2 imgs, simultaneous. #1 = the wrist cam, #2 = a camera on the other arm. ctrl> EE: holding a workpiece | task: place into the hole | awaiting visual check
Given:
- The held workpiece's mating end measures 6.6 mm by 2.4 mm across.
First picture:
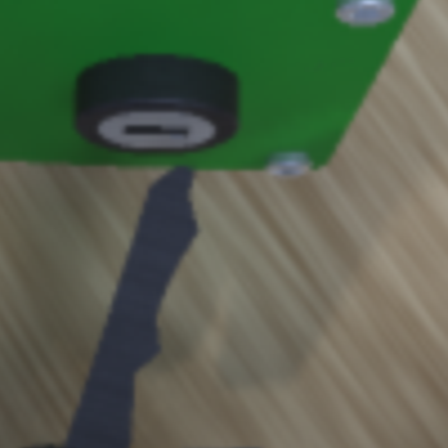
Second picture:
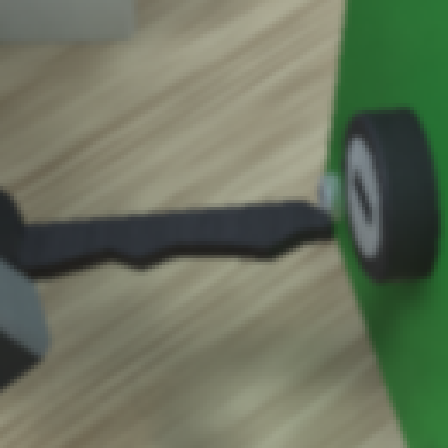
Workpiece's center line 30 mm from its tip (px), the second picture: (53, 250)
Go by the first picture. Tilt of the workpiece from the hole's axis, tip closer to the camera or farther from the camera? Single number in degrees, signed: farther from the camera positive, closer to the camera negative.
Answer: -13
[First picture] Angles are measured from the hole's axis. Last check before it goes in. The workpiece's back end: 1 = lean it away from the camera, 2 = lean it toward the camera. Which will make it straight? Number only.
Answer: 2
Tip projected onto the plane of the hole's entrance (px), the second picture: (371, 223)
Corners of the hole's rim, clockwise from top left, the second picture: (356, 164), (373, 211), (370, 231), (353, 184)
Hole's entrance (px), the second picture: (363, 197)
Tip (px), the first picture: (187, 167)
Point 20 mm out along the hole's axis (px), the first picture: (151, 304)
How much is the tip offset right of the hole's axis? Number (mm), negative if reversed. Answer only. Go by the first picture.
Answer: +3.4
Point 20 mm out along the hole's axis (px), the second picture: (175, 216)
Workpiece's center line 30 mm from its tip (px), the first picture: (103, 425)
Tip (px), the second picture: (331, 226)
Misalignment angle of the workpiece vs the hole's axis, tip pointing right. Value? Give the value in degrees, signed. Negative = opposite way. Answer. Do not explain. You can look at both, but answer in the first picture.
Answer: +16
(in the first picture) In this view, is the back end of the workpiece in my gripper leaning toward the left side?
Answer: Yes
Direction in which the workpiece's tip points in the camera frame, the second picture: [0.95, -0.10, -0.29]
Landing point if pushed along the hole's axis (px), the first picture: (187, 132)
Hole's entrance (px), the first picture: (156, 130)
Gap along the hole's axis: 4.2 mm
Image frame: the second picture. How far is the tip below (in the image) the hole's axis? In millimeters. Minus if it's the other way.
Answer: +2.7
